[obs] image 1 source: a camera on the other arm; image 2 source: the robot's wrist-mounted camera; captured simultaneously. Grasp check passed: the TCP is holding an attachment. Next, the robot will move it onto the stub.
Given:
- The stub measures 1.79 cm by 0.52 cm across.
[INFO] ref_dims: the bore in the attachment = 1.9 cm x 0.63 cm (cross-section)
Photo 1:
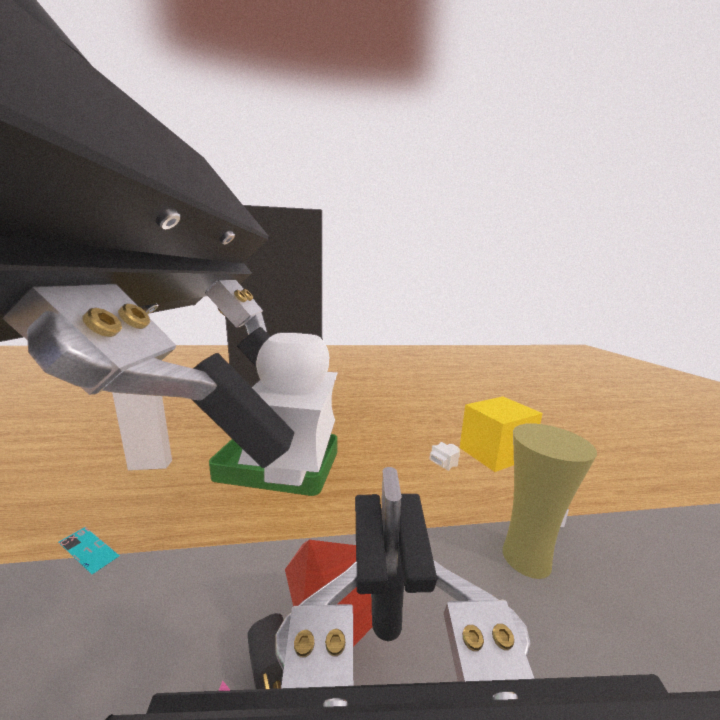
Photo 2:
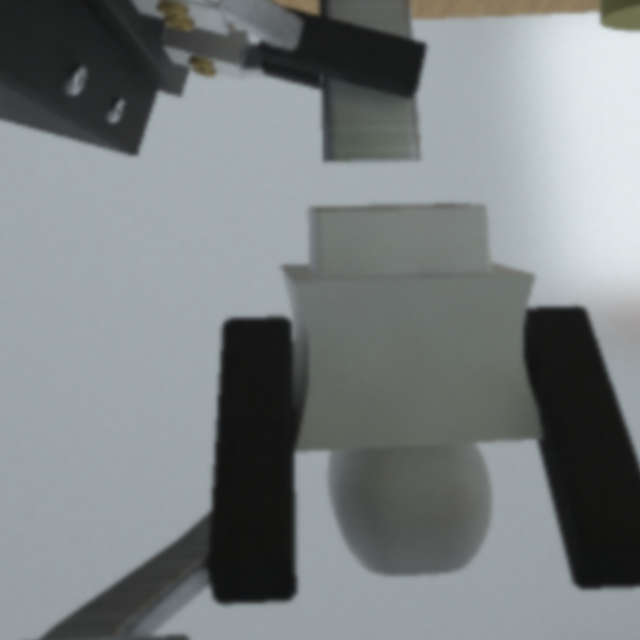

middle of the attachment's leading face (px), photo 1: [293, 461]
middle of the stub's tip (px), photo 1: [391, 482]
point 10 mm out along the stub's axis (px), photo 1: [392, 457]
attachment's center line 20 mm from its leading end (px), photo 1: [294, 406]
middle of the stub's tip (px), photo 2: [372, 161]
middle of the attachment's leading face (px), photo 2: [394, 205]
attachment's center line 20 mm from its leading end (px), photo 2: [401, 361]
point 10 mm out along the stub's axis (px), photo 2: [374, 219]
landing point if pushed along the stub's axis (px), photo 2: [391, 142]
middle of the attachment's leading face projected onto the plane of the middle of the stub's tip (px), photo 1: [294, 483]

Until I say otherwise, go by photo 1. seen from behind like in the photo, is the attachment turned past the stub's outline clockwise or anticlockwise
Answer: clockwise

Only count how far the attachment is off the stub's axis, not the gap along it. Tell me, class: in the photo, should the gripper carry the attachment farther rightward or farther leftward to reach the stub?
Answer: It should carry it farther rightward.

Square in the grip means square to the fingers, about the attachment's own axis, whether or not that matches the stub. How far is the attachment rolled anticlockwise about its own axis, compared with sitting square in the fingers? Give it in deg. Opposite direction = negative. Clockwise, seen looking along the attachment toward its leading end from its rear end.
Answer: -5.8

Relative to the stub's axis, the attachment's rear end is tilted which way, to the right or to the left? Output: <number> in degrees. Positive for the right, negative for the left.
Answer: 3.5

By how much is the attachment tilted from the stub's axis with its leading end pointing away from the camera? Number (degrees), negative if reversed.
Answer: 0.4

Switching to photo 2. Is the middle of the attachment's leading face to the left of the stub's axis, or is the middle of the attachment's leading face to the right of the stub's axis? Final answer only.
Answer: right

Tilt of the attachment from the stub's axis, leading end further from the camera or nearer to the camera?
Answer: nearer

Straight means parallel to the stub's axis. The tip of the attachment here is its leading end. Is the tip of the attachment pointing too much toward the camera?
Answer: Yes
